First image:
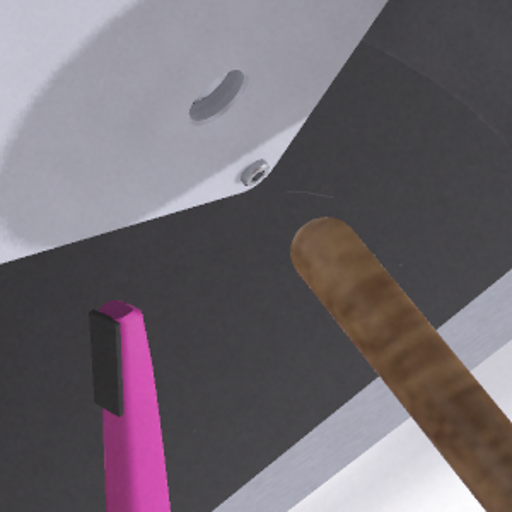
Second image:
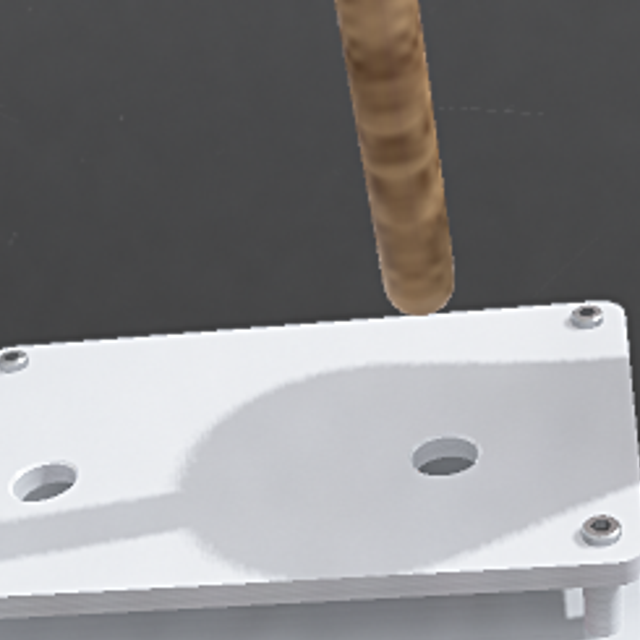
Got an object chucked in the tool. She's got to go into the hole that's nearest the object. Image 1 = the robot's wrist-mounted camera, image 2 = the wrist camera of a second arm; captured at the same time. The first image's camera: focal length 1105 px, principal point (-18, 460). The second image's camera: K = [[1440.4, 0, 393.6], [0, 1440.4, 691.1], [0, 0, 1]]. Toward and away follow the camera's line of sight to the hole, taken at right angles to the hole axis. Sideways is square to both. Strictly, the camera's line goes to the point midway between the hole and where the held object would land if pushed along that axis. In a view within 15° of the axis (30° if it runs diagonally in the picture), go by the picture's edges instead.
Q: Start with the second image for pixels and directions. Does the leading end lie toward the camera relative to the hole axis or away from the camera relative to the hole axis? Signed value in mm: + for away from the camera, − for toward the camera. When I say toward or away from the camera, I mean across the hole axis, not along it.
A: -2
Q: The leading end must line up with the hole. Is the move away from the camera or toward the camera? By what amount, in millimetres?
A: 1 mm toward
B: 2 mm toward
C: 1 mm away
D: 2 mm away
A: D
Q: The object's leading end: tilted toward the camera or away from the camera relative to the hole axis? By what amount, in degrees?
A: toward, 1°
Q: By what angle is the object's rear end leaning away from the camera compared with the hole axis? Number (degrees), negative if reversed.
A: 1
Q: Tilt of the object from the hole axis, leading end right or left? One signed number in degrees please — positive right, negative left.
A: 2
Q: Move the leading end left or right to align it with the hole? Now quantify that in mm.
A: 0 mm
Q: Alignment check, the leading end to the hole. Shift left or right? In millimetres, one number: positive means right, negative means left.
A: 0
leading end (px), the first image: (305, 227)
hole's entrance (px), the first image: (218, 98)
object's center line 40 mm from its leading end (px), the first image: (500, 469)
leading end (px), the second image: (424, 311)
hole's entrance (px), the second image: (444, 453)
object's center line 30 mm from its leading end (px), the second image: (385, 58)
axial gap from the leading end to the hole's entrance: 22 mm
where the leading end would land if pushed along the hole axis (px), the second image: (442, 462)
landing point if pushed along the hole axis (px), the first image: (210, 109)
